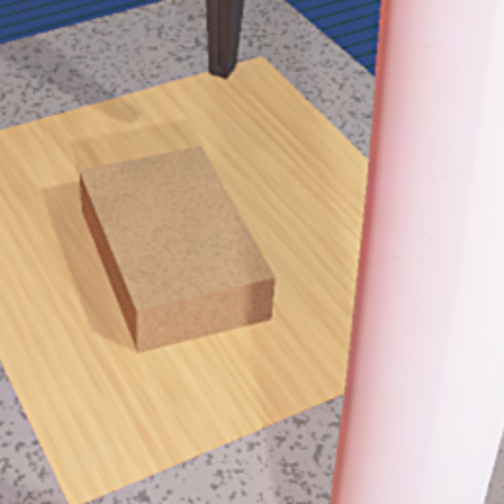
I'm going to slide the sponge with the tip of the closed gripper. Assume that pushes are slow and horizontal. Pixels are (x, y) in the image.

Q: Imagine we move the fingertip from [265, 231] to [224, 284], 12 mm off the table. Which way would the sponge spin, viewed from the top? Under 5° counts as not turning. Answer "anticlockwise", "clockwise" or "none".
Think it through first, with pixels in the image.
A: In the image, it goes mostly down.
The center of mass is at [171, 242].
The push's line passes right of the center of mass.
Pushing down, right of the center of mass, turns it clockwise.
Answer: clockwise
